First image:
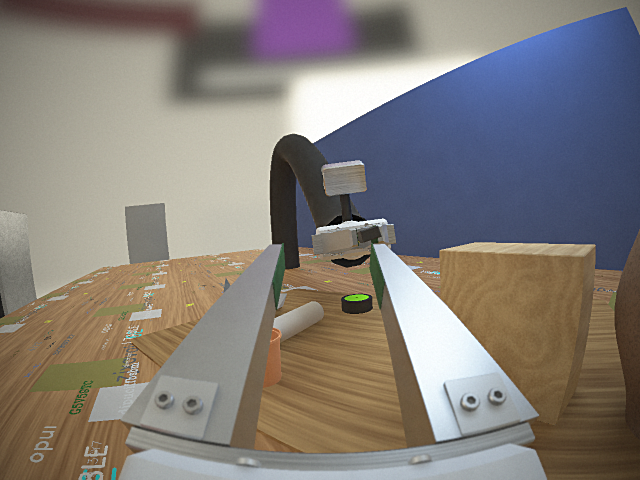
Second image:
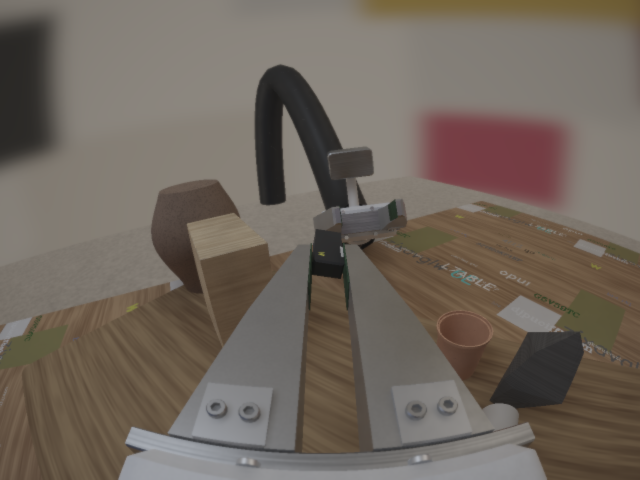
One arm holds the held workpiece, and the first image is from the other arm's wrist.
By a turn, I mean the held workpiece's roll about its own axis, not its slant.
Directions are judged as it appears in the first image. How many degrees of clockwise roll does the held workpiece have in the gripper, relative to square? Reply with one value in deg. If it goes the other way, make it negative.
-10
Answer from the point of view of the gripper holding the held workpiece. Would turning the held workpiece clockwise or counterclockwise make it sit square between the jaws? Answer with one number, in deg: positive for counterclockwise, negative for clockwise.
10
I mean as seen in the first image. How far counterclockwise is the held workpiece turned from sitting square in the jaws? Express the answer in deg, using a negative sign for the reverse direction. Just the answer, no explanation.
10
